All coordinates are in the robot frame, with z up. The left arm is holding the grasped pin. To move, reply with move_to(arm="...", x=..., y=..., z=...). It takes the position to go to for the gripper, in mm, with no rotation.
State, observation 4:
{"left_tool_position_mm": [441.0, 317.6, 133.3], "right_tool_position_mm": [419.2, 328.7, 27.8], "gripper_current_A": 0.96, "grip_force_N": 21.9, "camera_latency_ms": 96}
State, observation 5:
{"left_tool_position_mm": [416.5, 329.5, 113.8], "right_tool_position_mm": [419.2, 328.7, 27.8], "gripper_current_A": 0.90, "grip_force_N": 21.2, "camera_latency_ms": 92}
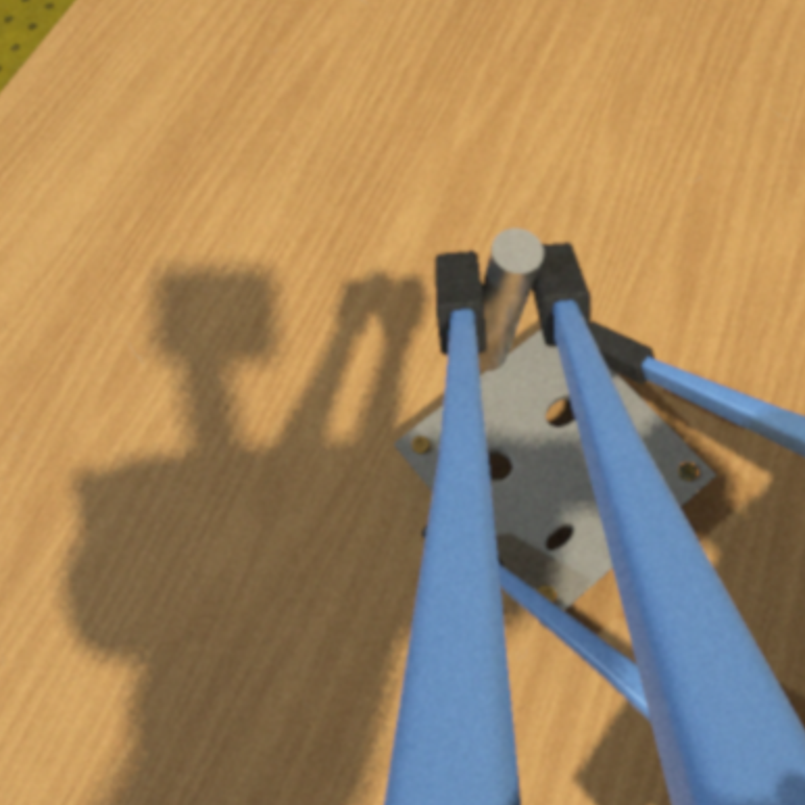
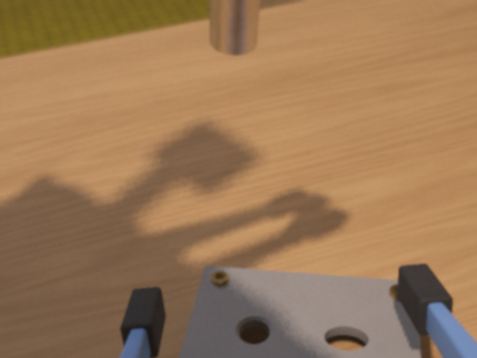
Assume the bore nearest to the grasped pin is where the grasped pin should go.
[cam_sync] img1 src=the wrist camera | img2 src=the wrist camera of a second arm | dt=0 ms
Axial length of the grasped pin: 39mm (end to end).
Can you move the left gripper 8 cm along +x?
move_to(arm="left", x=496.5, y=329.5, z=113.8)

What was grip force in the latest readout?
21.2 N

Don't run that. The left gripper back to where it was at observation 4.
move_to(arm="left", x=441.0, y=317.6, z=133.3)
